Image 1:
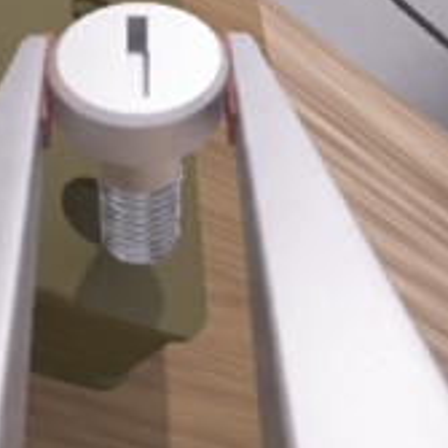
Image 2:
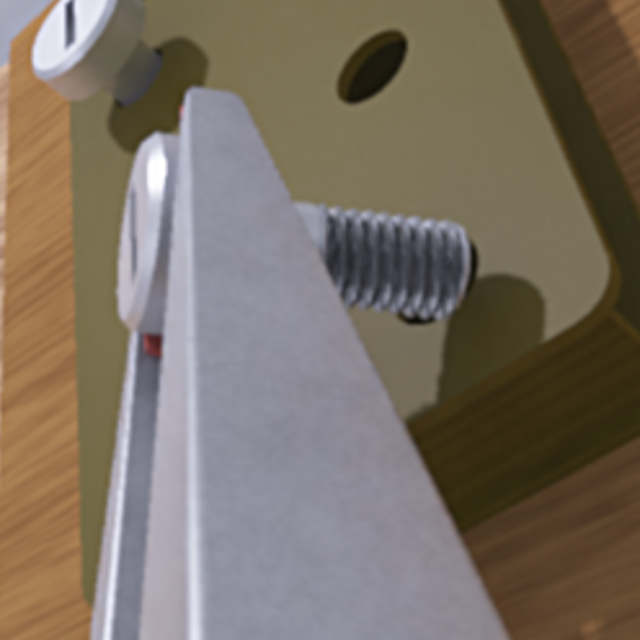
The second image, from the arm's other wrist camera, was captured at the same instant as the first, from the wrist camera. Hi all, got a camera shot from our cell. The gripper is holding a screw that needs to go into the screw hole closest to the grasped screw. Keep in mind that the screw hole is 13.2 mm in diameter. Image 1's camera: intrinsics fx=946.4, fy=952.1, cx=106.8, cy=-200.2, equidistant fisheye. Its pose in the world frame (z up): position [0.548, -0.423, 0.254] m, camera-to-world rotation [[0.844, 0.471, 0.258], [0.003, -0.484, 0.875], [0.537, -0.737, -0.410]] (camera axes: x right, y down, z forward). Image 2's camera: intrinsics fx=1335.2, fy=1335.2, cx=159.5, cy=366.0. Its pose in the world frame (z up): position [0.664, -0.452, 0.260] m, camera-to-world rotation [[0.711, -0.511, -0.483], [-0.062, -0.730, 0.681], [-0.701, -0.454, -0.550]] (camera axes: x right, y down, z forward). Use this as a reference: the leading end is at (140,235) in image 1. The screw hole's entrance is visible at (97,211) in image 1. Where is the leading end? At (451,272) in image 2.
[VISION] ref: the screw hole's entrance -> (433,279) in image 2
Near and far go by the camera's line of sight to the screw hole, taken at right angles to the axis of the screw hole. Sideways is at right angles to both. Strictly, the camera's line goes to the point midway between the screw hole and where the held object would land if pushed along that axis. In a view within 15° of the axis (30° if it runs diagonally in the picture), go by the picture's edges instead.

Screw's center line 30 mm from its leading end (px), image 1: (138,101)
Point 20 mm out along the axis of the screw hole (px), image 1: (169,143)
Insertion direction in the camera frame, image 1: [-0.54, 0.74, 0.41]
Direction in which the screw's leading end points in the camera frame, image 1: [0.03, 0.89, 0.46]
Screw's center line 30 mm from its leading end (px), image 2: (205,240)
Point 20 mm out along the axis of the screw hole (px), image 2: (333,195)
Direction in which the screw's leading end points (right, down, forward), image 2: [0.98, 0.11, 0.16]
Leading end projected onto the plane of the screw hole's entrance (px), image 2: (475,292)
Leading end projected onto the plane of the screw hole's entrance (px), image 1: (122,250)

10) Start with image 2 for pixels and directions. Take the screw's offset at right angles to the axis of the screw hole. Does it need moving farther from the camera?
Yes.

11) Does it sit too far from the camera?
No.

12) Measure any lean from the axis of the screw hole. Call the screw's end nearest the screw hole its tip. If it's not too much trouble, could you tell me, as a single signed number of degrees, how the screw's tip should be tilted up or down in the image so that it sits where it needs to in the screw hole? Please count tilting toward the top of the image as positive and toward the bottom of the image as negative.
-31°

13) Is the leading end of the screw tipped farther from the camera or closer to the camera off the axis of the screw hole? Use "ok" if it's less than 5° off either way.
Closer

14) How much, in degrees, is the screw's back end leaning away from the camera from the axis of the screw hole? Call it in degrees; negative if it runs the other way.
16

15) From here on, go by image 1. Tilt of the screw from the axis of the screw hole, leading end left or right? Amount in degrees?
Right, 28°

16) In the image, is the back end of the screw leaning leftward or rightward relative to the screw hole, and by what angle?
Leftward, 28°
